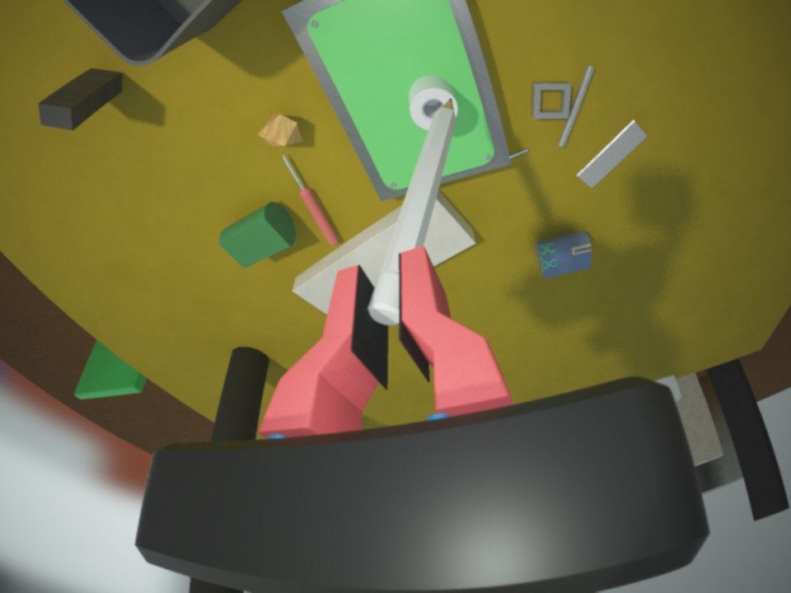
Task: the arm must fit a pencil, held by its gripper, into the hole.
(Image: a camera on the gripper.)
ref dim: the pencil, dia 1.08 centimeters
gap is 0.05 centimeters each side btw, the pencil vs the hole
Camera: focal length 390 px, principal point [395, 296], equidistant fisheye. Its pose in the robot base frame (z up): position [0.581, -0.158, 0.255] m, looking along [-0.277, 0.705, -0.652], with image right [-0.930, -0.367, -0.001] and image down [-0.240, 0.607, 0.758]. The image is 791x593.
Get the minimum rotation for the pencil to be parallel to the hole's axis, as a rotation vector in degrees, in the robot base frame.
[12, -10, 0]
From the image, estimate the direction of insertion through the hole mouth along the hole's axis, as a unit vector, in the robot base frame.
[0.00, 0.00, -1.00]
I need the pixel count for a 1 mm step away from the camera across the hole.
1.6
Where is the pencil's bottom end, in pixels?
[450, 99]
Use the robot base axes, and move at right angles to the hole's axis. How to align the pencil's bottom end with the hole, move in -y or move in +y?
+y
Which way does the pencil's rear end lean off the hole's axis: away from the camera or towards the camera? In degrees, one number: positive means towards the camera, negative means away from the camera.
-3.4
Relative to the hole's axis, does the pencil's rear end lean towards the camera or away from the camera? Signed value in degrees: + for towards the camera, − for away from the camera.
-3.4
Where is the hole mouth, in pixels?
[434, 110]
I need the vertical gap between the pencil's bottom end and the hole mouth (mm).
13 mm
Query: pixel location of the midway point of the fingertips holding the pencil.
[393, 283]
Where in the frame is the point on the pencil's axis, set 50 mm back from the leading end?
[434, 153]
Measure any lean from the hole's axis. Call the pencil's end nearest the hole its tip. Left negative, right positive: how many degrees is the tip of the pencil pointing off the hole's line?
15.6°
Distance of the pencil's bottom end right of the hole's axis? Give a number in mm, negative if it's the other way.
10
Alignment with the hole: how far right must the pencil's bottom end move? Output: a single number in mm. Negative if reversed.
-10
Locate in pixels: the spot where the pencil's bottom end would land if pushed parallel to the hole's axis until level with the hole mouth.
[448, 91]
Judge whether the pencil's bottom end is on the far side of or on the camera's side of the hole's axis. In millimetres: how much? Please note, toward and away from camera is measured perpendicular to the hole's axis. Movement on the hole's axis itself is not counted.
Camera's side, 9 mm
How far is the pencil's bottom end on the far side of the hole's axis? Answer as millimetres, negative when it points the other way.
-9
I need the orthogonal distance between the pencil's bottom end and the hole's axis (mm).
14 mm
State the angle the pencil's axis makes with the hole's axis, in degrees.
16.0°
